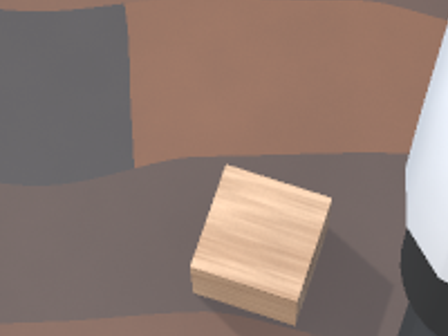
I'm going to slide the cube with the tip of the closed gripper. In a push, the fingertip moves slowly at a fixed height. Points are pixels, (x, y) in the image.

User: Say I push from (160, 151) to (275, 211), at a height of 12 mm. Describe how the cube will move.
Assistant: It slides, and turns clockwise by about 35° (seen from above).
